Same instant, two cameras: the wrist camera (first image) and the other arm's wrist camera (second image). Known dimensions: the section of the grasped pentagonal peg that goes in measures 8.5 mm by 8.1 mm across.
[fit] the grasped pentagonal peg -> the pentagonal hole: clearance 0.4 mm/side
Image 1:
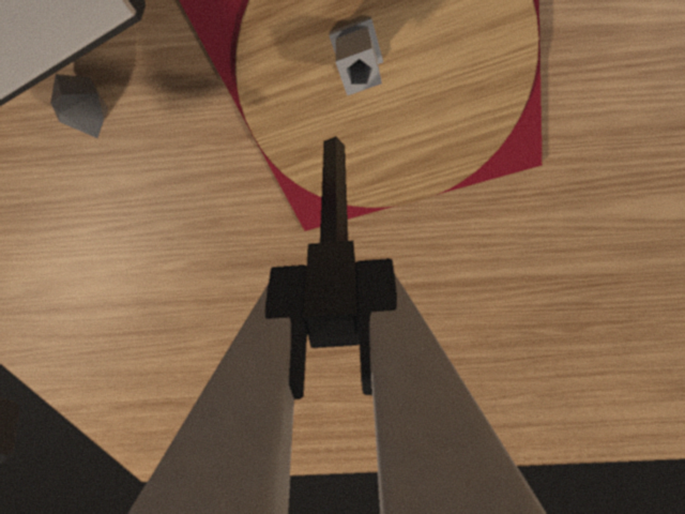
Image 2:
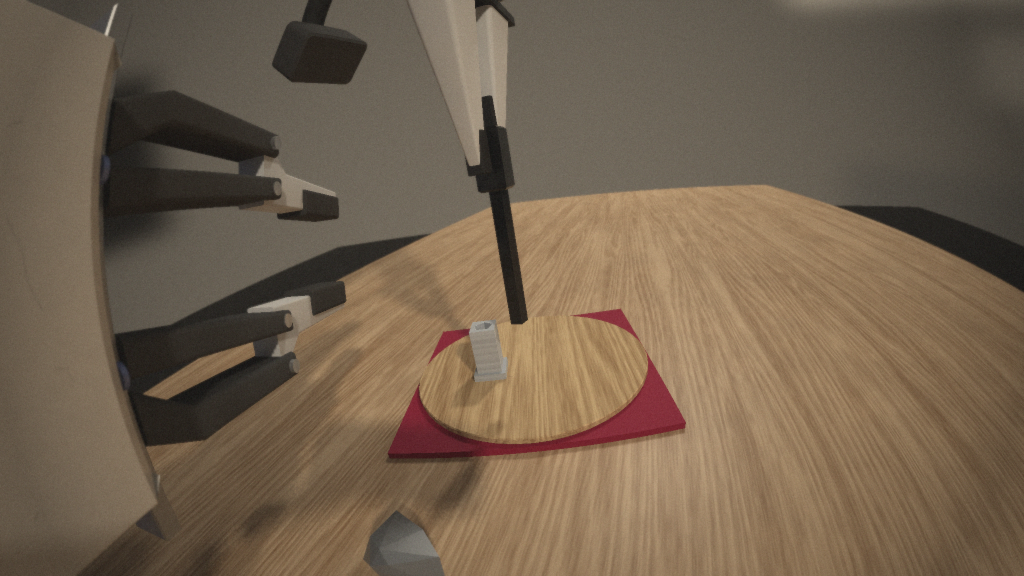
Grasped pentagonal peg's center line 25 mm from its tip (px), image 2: x=510, y=269
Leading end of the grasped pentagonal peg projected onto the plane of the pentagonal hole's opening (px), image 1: x=333, y=136
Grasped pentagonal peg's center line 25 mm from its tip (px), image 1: x=333, y=183
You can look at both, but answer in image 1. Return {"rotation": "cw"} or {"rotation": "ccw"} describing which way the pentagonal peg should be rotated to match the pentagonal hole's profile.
{"rotation": "ccw"}
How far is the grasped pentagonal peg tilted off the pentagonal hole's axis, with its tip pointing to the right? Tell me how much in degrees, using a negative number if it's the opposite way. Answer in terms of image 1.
0.0
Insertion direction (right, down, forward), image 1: [-0.01, -0.70, 0.72]
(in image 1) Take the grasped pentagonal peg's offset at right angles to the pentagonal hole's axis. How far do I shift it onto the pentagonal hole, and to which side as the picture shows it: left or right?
10.6 mm to the right
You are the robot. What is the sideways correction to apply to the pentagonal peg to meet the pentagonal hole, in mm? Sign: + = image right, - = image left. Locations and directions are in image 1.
+10.6 mm
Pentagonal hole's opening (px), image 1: x=359, y=72
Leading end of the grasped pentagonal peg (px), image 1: x=333, y=146
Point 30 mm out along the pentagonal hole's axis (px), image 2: x=471, y=270
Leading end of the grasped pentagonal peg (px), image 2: x=518, y=321
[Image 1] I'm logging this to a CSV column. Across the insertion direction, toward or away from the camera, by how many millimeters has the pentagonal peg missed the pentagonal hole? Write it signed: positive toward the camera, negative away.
-24.2
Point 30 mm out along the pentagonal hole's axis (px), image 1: x=363, y=111
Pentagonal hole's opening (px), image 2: x=482, y=326
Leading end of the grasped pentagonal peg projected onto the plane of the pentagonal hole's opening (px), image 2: x=520, y=335
